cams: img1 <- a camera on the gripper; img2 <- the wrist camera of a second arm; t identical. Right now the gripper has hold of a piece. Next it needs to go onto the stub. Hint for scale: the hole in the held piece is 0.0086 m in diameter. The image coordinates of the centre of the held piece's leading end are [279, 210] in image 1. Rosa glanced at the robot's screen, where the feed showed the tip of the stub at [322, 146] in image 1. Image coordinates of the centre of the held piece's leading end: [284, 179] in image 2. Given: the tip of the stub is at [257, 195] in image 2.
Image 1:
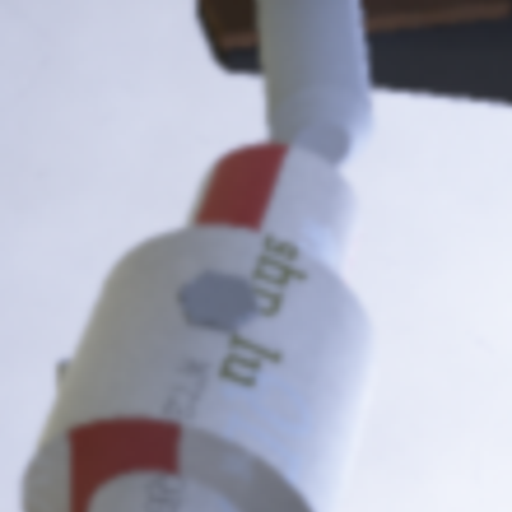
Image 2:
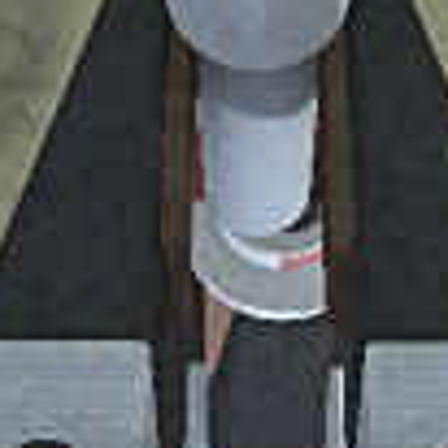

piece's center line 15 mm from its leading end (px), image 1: [231, 350]
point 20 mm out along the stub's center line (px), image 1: [341, 336]
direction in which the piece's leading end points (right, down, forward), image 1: [0.28, -0.78, 0.57]
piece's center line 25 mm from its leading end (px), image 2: [281, 211]
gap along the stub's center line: 4.7 mm
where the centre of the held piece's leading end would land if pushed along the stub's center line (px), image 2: [285, 157]
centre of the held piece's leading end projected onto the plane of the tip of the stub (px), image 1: [275, 169]

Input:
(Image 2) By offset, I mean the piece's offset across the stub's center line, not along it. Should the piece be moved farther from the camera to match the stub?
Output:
No

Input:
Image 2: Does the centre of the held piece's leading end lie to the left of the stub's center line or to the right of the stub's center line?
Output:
right

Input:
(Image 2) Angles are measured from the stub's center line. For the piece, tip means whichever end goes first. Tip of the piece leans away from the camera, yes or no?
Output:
No

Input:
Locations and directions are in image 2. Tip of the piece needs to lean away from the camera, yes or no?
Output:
Yes

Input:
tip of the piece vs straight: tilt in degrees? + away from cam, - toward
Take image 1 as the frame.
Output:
+2.6°

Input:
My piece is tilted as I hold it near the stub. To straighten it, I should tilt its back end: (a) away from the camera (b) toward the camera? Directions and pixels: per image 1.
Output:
a
